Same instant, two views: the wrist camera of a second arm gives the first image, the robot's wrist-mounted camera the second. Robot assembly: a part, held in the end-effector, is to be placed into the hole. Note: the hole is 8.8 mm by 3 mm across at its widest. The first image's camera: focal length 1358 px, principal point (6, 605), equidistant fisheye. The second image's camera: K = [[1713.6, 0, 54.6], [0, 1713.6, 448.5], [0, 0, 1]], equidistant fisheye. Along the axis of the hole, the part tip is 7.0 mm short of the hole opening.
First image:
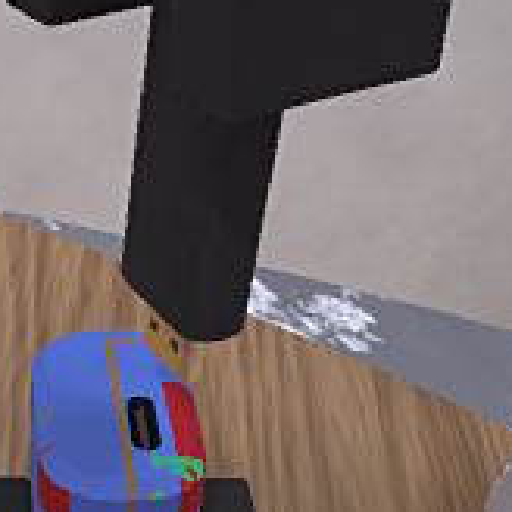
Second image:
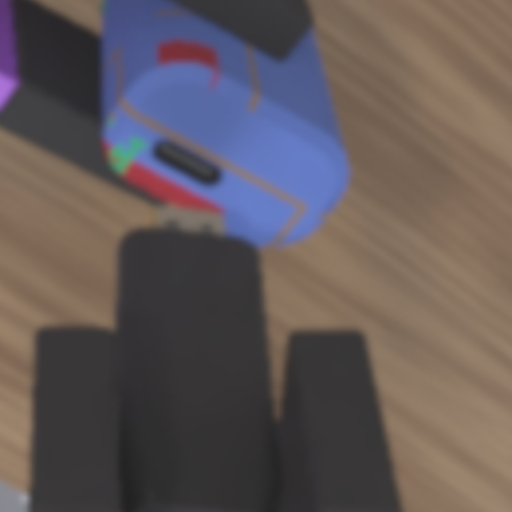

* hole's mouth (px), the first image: (143, 422)
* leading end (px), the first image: (170, 360)
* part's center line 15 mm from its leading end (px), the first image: (191, 229)
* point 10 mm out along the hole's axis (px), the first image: (150, 342)
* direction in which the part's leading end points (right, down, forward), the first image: [-0.05, 0.69, 0.72]
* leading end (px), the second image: (186, 217)
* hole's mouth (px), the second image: (187, 163)
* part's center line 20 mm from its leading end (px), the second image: (191, 333)
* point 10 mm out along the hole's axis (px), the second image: (192, 212)
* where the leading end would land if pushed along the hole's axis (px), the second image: (183, 183)
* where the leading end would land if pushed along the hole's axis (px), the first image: (165, 416)

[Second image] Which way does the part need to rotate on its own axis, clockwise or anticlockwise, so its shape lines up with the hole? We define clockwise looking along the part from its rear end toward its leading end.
clockwise

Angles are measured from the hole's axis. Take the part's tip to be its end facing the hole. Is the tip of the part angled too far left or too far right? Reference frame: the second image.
Too far right

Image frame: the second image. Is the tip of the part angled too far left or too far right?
Too far right

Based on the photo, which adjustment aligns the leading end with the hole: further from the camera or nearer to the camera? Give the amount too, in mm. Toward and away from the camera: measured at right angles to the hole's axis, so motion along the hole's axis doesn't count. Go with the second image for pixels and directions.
2 mm nearer

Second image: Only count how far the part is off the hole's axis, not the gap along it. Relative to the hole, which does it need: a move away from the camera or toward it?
toward

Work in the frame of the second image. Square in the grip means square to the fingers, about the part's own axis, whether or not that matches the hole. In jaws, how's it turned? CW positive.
+6.2°

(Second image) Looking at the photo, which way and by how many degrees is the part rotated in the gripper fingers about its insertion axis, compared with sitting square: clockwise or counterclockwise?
clockwise, 6.2°

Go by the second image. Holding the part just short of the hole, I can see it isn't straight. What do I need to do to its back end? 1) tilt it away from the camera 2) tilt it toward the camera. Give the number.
2

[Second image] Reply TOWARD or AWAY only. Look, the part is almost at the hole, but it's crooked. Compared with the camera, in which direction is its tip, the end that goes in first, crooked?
TOWARD

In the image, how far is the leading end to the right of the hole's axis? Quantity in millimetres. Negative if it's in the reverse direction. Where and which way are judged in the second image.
-1

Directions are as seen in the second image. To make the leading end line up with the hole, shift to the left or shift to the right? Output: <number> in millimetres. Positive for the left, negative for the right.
-1

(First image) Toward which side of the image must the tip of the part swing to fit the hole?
Right

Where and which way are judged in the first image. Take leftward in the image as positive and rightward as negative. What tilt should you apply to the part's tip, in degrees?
-2.7°
